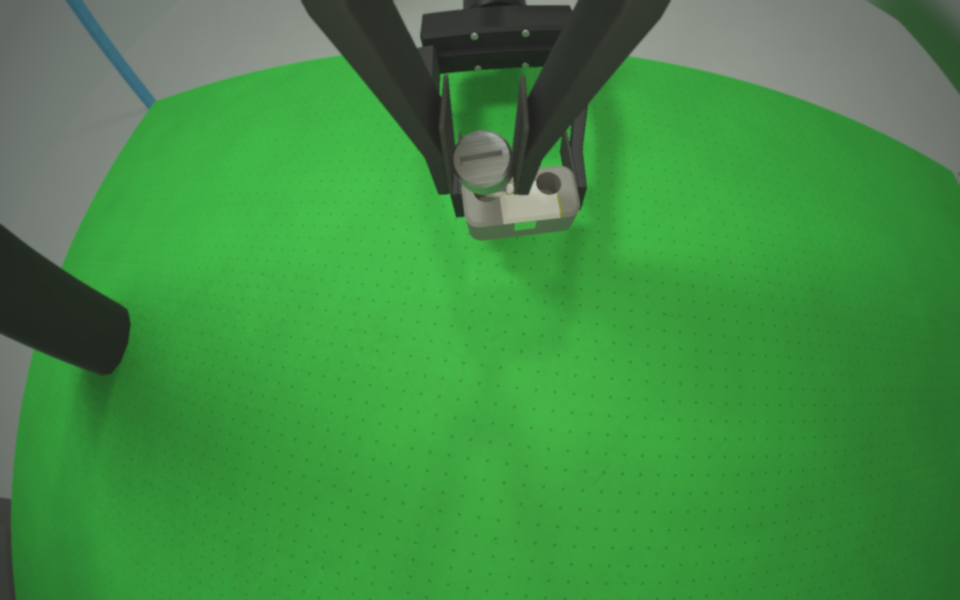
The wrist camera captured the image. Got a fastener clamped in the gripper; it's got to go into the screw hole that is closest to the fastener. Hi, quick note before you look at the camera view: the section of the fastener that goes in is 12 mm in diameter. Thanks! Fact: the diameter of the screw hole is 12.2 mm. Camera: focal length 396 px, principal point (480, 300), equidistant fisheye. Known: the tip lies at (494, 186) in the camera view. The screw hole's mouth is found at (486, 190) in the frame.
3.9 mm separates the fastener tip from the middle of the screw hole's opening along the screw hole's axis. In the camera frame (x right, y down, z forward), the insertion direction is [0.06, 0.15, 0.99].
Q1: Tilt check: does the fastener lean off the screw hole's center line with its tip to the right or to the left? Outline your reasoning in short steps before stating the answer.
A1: Tip at (494, 186)
30 mm back along its center line: (485, 166)
If it were straight, that would be at (493, 154)
The difference has a component of 8.6 px to the left
At about 2.58 px/mm, that's 8.6 / 2.58 = 3.3 mm
Its rear end leans asin(3.3 / 30) = 6° that way, so its tip points to the right
Final answer: right
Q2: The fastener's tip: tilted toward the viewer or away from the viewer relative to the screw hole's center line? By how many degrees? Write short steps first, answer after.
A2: If it were straight, the fastener would be seen about 25° from end-on
It's seen about 17° from end-on
Its rear end leans 25 - 17 = 8° toward the viewer, so its tip points away from the viewer
Final answer: away, 8°
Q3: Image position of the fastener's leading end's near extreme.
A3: (496, 198)
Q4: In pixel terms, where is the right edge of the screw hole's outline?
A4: (499, 189)
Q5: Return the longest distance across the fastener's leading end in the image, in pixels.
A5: 25 px
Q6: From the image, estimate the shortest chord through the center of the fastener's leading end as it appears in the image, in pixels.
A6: 24 px
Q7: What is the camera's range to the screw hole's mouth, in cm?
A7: 18.8 cm
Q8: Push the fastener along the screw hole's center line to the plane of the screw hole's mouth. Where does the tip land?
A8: (495, 189)
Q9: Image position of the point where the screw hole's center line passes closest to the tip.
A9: (485, 186)
